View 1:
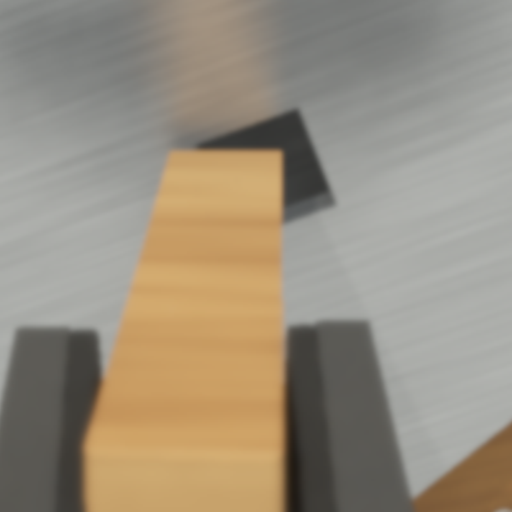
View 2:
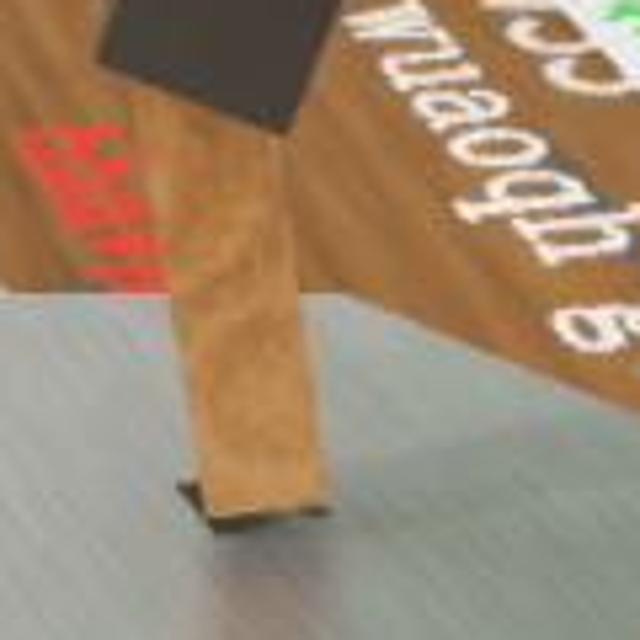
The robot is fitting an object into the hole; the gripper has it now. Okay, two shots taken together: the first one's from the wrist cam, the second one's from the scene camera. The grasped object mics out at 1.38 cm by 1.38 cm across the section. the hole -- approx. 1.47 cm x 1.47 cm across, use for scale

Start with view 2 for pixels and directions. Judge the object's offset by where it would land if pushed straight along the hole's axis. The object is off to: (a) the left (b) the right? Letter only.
b
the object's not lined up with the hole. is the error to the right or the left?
to the right
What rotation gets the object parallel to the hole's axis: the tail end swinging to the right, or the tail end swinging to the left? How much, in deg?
7.0° right
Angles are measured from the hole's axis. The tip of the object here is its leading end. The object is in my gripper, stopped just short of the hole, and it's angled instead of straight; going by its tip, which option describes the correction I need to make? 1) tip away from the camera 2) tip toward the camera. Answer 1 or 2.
2
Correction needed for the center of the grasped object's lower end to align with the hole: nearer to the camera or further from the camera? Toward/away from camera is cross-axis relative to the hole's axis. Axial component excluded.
further
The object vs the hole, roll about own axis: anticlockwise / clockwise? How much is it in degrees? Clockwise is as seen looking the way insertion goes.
20.8° clockwise
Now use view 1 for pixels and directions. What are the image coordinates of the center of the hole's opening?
(264, 176)
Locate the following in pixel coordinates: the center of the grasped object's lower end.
(226, 203)
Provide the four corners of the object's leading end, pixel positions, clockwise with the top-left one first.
(174, 153), (277, 154), (277, 252), (176, 251)
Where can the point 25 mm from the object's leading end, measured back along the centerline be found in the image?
(216, 280)
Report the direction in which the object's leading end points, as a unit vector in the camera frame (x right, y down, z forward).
[0.06, -0.15, 0.99]
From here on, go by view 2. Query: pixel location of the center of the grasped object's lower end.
(265, 484)
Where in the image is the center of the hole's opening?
(253, 499)
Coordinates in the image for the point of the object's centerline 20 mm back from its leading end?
(240, 327)
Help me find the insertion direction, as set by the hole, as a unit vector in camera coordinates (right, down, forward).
[-0.02, 0.80, 0.60]
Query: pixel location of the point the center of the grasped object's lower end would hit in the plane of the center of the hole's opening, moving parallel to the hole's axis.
(266, 518)
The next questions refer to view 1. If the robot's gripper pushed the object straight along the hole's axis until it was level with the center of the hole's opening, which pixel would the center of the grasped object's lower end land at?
(225, 187)
